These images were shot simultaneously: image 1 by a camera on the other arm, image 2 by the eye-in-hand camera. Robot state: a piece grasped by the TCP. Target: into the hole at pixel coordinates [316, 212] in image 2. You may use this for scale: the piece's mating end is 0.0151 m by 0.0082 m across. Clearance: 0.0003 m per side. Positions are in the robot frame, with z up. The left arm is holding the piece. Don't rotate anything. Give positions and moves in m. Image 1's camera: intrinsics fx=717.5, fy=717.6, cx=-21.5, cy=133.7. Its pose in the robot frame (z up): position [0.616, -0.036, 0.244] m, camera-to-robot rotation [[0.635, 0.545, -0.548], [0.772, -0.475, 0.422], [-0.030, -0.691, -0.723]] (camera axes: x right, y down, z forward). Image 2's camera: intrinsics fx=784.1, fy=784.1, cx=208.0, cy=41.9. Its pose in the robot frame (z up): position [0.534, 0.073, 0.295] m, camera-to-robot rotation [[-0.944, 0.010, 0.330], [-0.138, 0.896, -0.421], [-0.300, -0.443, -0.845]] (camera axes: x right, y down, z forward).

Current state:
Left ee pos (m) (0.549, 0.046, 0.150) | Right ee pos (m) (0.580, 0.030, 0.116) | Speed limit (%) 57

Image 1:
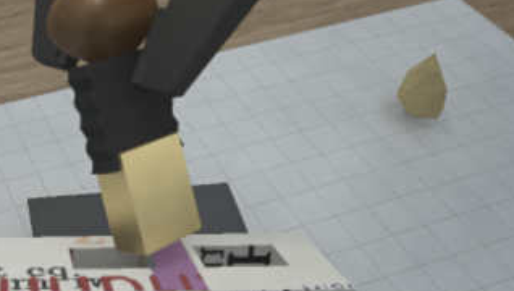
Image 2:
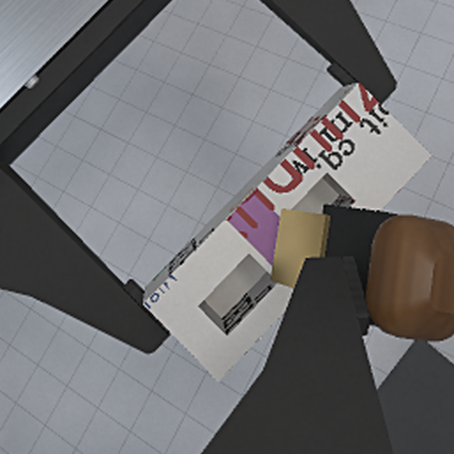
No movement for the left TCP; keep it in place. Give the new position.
(0.549, 0.046, 0.150)

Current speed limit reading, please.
57%

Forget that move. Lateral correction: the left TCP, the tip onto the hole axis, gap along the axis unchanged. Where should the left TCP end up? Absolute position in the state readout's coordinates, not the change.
(0.544, 0.039, 0.150)
